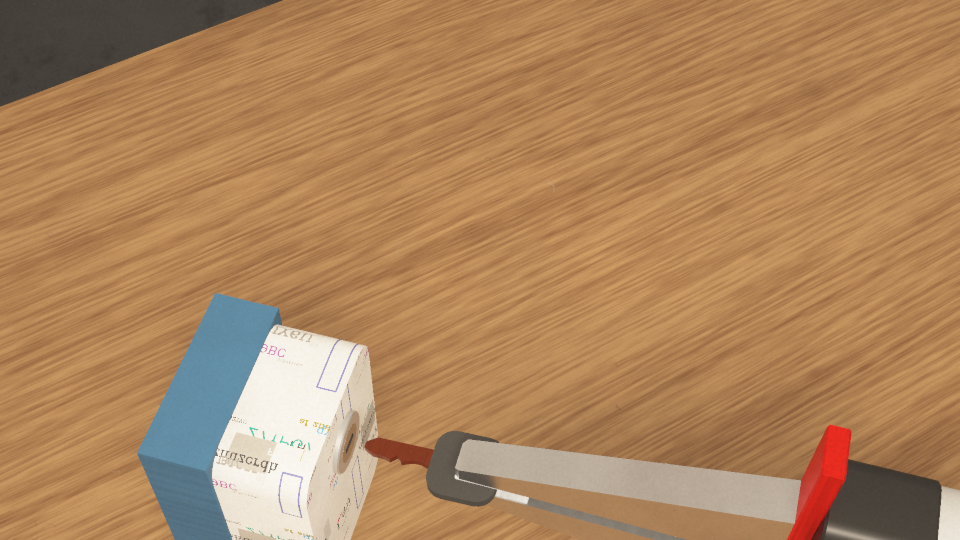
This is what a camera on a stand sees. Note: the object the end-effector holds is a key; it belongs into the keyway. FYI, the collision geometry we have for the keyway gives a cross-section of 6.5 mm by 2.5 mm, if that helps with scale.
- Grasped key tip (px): (365, 445)
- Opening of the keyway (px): (349, 443)
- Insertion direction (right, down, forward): [-0.96, -0.22, 0.14]
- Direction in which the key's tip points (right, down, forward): [-0.96, -0.19, 0.19]
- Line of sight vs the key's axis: 75°
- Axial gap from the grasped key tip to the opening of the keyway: 4.8 mm
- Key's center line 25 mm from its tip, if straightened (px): (446, 466)
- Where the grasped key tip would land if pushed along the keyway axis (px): (350, 442)
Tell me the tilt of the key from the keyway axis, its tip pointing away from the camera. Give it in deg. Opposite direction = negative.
3
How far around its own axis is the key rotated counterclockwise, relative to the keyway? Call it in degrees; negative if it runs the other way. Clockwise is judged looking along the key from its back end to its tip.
2
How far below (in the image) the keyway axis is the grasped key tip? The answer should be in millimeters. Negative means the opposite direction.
-0.4
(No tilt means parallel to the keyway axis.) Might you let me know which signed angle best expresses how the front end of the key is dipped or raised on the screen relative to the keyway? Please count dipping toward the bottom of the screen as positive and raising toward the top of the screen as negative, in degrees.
+2°
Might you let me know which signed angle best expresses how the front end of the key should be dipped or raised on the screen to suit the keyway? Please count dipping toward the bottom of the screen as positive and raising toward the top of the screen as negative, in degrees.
-2°
